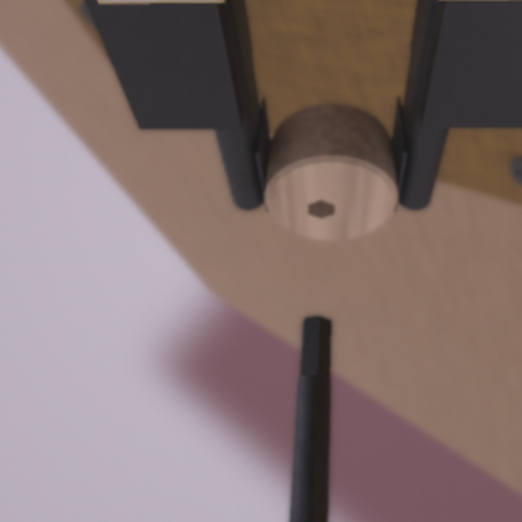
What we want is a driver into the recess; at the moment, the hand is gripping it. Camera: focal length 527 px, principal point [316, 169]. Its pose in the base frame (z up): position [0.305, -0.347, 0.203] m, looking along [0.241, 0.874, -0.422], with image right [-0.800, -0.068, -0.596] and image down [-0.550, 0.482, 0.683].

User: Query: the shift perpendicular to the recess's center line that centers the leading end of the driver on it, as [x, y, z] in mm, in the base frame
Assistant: [-0.6, 1.2, -0.1]
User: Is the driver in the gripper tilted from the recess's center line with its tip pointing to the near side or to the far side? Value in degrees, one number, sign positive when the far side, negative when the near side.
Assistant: -6
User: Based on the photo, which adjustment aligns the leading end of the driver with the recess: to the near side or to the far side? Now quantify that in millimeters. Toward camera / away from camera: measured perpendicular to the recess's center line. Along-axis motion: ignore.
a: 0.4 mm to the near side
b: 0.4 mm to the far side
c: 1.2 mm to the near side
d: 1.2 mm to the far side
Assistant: d
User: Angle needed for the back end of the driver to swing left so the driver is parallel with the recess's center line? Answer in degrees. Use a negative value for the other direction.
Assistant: -1
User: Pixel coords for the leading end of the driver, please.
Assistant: [317, 319]
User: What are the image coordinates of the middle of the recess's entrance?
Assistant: [321, 209]
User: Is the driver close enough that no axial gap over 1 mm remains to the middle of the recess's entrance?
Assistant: No
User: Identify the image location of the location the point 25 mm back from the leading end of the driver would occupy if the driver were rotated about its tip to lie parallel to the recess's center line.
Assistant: [314, 482]
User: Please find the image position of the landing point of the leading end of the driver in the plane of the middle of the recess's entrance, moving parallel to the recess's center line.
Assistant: [319, 205]
